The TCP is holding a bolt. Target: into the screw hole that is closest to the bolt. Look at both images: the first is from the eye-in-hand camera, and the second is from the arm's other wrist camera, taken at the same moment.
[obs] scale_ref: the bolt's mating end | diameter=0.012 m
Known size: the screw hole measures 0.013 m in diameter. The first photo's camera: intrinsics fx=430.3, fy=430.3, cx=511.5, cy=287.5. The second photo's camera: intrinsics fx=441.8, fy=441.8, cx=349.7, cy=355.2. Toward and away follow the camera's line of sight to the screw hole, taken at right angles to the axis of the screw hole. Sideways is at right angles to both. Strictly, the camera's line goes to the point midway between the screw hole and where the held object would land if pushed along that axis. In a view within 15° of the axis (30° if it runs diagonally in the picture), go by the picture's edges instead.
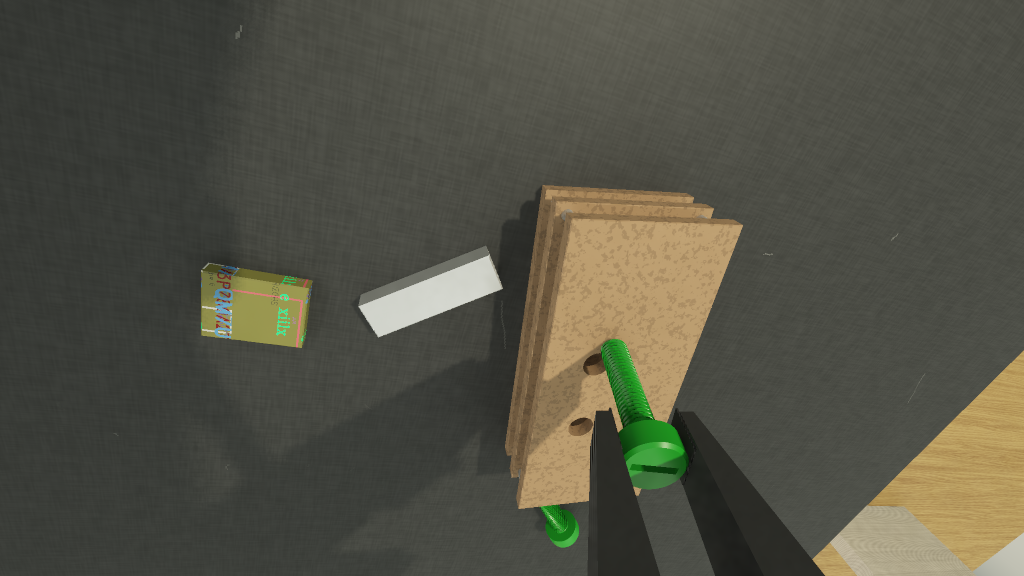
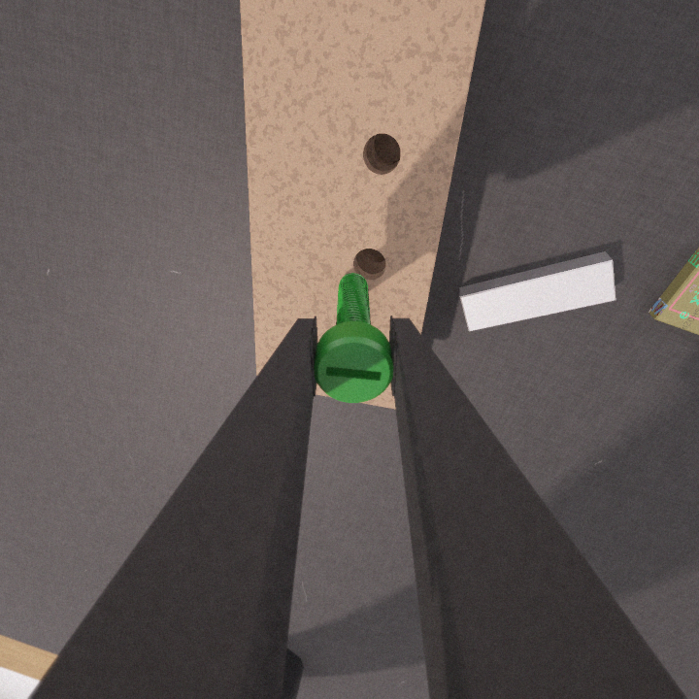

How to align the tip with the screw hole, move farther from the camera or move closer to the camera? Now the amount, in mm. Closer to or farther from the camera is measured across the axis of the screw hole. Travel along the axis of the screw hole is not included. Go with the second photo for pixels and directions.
10.8 mm closer

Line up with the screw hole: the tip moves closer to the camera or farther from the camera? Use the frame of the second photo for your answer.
Closer

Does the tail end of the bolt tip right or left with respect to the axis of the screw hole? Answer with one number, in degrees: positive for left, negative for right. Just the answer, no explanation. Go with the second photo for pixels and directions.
-10

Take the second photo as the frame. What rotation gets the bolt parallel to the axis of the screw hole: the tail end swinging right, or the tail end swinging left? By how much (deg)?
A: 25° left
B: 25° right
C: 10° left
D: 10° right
C

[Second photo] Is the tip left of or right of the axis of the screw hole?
Left

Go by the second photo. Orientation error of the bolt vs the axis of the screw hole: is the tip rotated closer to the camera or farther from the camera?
Farther

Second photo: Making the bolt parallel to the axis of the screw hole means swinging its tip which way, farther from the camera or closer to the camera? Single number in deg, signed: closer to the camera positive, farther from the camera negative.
4
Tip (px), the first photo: (613, 348)
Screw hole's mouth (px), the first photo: (596, 364)
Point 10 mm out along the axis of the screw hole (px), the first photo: (604, 379)
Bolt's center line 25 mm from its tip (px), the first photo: (626, 387)
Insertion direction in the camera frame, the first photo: [-0.19, -0.49, 0.85]
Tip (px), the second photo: (353, 286)
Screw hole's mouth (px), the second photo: (369, 264)
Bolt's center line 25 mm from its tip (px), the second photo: (353, 314)
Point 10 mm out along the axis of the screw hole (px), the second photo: (365, 274)
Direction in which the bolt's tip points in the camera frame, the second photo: [0.00, -0.53, 0.85]
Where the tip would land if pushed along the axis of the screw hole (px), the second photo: (353, 285)
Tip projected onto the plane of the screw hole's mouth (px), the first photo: (612, 347)

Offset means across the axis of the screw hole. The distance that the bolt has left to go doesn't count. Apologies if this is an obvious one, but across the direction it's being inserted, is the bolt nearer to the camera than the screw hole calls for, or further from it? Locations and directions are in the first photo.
nearer

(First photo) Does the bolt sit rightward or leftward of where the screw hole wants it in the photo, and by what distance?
Rightward, 10.1 mm

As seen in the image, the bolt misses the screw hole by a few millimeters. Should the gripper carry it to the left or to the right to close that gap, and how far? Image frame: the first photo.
To the left, 10.1 mm

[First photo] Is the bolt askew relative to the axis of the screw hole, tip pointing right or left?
Right
